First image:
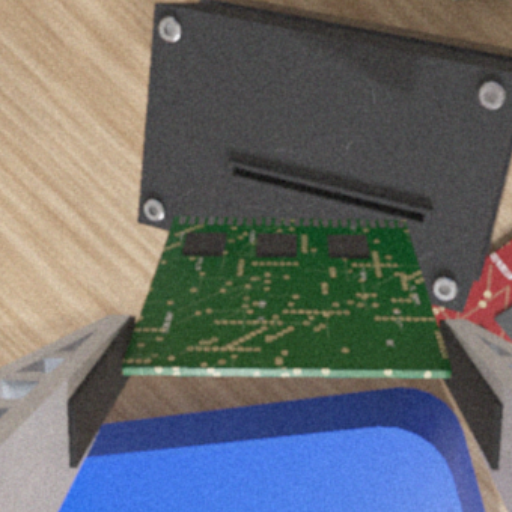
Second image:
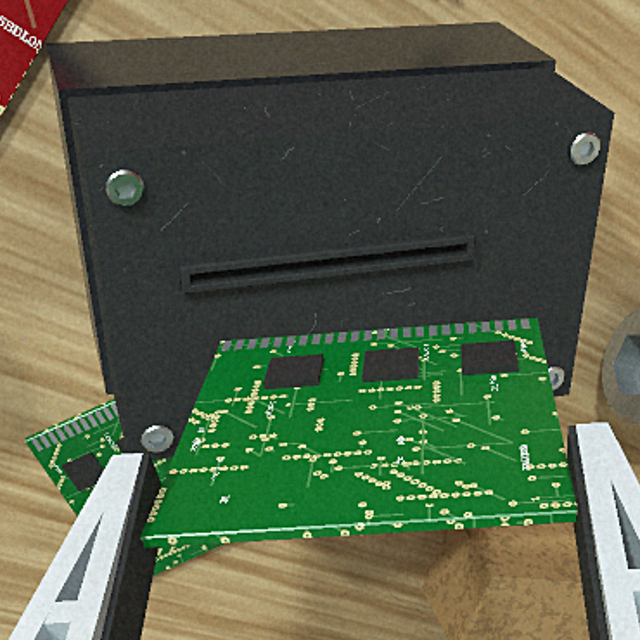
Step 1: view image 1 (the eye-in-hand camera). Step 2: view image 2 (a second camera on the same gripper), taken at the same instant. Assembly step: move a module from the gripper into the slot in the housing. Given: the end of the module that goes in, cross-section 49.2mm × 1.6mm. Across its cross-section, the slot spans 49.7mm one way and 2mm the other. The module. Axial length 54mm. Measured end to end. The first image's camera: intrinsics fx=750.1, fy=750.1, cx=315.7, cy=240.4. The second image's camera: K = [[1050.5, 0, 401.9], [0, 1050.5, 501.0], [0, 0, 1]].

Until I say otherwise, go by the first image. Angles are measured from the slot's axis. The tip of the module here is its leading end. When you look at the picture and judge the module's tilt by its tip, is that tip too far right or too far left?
The tip is too far left.

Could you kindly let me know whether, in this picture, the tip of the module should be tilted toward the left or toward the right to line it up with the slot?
The tip should be tilted toward the right.

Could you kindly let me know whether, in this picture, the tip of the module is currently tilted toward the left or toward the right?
The tip is tilted toward the left.

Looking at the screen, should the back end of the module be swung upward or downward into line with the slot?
upward

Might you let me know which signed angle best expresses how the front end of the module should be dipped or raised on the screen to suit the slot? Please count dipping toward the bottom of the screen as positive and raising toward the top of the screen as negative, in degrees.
+9°

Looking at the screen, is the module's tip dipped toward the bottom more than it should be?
No

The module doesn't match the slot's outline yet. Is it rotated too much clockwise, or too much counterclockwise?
It's rotated too much counterclockwise.
